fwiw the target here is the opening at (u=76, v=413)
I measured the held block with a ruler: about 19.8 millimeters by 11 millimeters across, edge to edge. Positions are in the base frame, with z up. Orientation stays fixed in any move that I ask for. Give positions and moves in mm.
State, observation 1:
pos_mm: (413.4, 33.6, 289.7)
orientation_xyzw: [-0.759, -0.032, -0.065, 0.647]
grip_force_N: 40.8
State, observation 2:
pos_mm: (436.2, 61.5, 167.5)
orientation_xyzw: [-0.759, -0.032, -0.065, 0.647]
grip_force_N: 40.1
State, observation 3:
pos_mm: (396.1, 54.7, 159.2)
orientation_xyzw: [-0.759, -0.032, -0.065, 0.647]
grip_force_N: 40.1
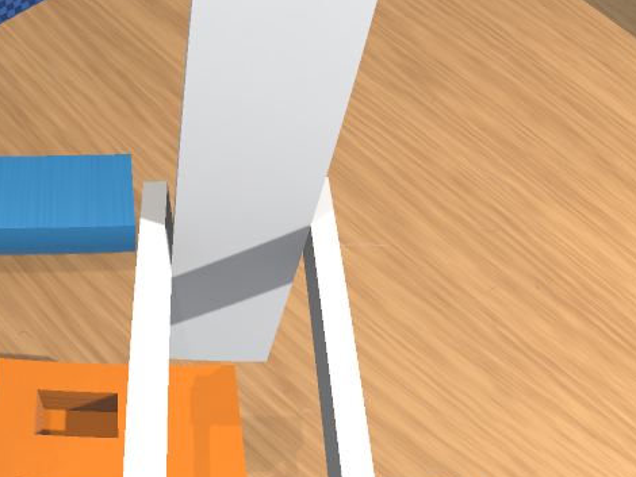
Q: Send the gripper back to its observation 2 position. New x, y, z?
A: (436.2, 61.5, 167.5)
